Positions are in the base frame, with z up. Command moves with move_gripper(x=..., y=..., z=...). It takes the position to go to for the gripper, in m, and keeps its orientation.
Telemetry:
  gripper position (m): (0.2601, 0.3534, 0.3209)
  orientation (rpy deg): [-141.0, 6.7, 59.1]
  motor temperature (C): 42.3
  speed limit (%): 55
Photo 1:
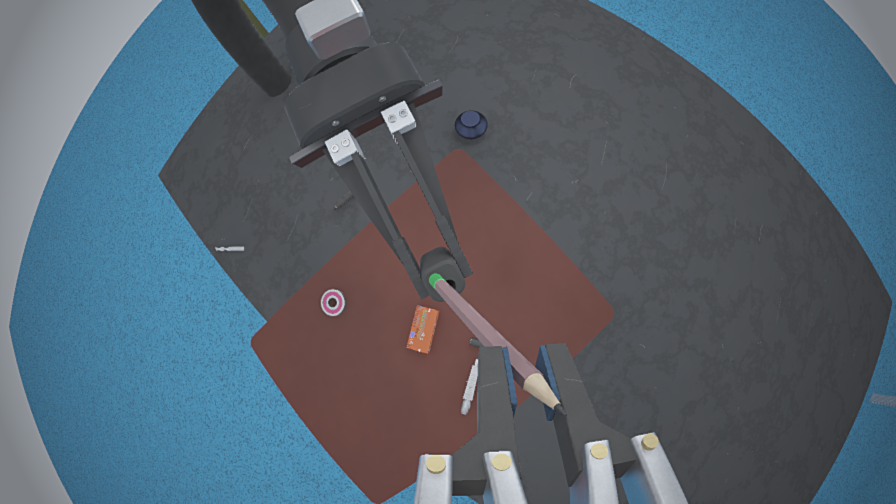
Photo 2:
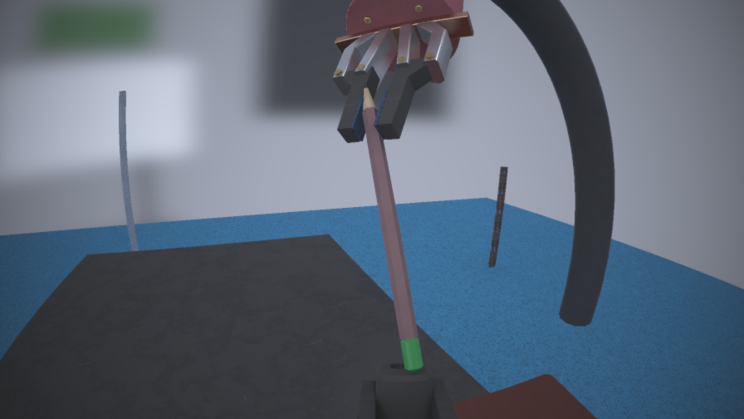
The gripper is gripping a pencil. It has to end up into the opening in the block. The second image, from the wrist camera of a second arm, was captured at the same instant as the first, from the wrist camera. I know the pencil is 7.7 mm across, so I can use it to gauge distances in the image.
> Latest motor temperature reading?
42.3 C
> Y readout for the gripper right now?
0.3534 m
